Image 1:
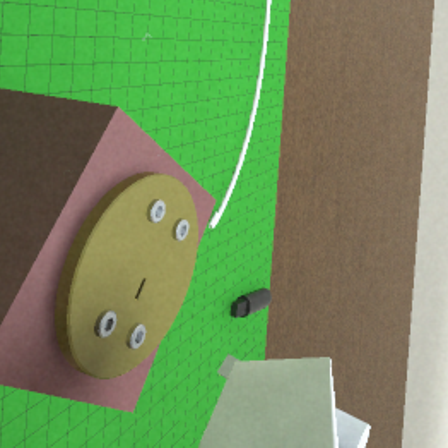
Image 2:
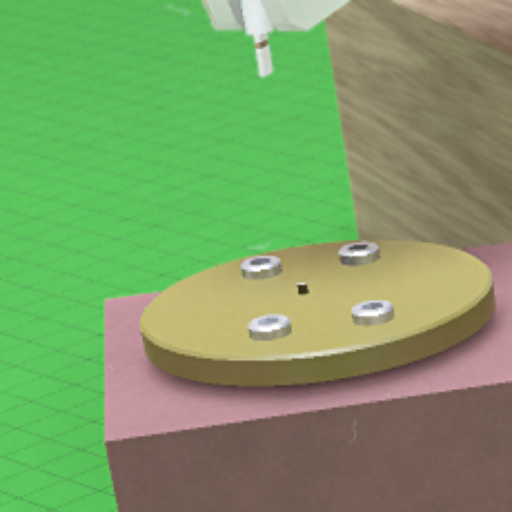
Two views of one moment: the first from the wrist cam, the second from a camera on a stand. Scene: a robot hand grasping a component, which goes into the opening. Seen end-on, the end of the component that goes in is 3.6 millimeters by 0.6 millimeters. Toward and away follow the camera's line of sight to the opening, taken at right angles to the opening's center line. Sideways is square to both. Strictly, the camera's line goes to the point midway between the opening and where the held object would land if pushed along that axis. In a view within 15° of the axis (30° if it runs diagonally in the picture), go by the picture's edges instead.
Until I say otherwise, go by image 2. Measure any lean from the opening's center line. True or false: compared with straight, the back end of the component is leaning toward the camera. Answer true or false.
false

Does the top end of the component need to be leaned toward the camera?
Yes
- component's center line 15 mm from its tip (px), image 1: (291, 403)
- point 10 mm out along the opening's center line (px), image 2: (289, 205)
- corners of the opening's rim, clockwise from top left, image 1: (143, 278), (146, 279), (137, 299), (135, 298)
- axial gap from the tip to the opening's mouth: 23.4 mm

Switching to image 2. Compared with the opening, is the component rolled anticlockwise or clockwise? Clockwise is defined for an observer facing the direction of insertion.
clockwise

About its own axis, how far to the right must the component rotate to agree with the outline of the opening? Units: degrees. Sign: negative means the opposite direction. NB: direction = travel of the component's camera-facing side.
+15.7
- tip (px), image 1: (223, 363)
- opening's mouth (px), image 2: (302, 288)

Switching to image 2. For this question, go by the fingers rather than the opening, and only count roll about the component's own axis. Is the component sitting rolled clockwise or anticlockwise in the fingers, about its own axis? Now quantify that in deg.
15.2° anticlockwise
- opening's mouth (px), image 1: (140, 288)
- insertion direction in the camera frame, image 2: [0.08, 0.90, 0.43]

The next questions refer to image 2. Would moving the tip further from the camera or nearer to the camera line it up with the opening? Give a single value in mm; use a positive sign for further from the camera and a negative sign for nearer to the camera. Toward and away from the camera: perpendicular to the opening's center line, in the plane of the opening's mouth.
-7.6

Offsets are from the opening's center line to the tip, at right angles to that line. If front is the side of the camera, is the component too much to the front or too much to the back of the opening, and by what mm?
Too much to the back, 7.6 mm.
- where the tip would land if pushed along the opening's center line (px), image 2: (298, 269)
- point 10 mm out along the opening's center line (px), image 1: (180, 301)
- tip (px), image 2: (266, 74)
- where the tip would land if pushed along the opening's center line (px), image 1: (124, 327)
